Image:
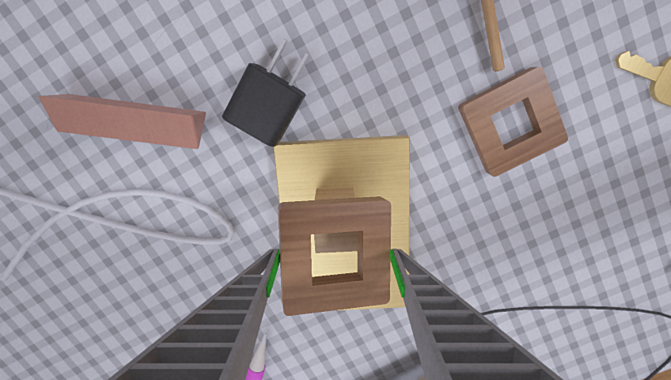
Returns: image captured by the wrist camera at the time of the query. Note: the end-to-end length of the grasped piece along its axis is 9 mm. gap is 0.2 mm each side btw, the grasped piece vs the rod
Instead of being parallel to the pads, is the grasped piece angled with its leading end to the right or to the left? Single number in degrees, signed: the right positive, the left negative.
-12.7

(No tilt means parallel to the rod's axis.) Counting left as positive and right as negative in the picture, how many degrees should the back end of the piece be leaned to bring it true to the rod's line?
12.7°

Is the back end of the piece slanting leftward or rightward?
It slants rightward.

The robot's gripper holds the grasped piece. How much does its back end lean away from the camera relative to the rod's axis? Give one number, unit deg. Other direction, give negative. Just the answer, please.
-6.6

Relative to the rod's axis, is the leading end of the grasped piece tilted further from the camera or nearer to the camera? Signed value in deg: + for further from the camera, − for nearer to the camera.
6.6

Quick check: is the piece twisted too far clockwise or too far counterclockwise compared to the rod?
clockwise

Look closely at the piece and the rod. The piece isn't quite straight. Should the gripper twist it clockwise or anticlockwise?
anticlockwise
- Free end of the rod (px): [335, 232]
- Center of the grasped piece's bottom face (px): [333, 250]
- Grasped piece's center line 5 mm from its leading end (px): [335, 254]
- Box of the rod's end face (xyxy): [312, 210, 358, 253]
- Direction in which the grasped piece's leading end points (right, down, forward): [-0.22, -0.17, 0.96]
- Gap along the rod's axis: 20 mm
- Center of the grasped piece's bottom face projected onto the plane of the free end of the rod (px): [333, 232]
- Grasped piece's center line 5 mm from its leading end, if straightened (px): [333, 256]
